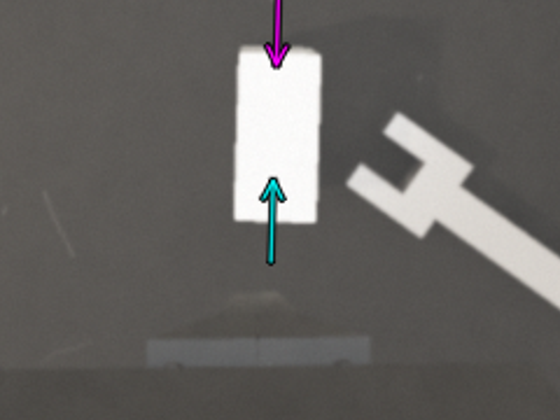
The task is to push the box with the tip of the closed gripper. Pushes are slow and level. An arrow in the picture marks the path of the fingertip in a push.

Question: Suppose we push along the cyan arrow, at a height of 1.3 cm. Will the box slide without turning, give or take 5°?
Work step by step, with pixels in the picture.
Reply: The push goes from (270, 262) to (273, 180).
In the picture, it goes mostly up.
The center of mass is at (275, 127).
The push's line passes through the center of mass.
Pushing up, through the center of mass, slides it with almost no turn.
Answer: Yes.
